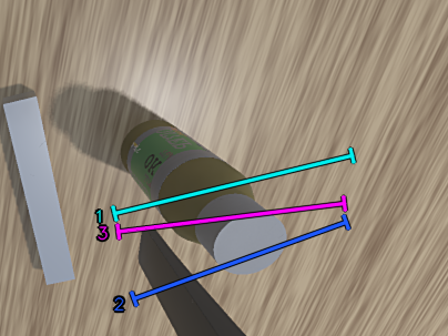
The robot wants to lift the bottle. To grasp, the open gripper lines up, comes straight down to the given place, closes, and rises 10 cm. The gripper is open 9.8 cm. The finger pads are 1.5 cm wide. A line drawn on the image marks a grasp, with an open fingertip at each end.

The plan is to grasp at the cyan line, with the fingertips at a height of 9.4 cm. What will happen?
It slips out as the fingers close.
